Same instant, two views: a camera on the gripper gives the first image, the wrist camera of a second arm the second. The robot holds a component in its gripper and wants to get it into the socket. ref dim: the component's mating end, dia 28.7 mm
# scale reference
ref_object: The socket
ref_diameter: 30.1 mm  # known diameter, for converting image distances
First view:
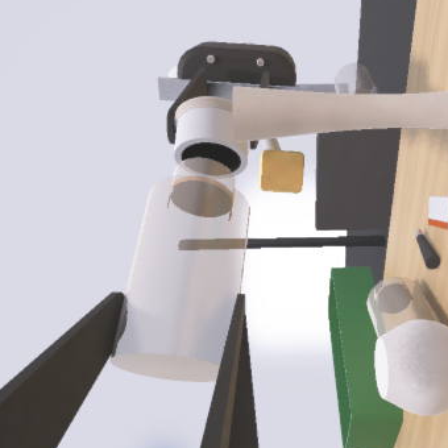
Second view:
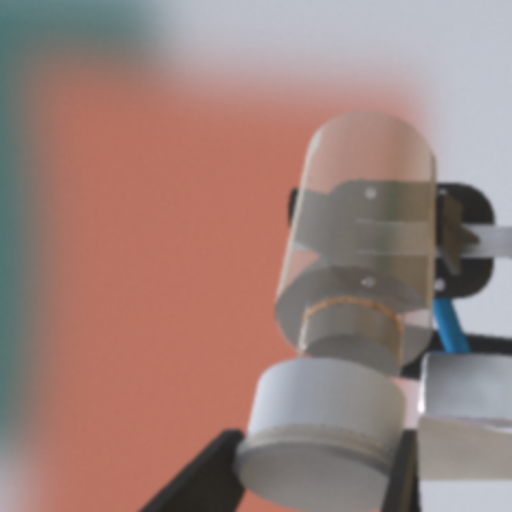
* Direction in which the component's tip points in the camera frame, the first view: [0.07, -0.91, 0.42]
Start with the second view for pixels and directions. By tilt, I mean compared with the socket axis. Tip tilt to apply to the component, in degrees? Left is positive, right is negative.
+2°
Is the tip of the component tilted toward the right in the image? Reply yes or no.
yes
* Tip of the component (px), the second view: x=349, y=367
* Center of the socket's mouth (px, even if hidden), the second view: x=333, y=398
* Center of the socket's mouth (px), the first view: x=211, y=160
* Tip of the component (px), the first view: x=205, y=177
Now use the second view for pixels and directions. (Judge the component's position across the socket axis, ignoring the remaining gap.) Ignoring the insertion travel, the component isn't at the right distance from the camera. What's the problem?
It's too far from the camera.
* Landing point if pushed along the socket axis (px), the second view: x=340, y=421
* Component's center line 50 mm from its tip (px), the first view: x=189, y=273
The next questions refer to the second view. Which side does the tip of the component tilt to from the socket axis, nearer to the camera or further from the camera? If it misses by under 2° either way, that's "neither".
Nearer
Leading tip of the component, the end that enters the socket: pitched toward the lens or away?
Toward the lens
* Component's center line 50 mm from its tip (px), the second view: x=363, y=246
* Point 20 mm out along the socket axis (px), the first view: x=208, y=195
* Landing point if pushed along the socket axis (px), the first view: x=207, y=146
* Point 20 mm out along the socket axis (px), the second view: x=344, y=333
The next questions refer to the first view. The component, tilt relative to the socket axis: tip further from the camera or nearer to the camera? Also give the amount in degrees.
Further, 6°
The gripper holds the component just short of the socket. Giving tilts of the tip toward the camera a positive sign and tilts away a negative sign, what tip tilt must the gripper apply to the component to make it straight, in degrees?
+6°
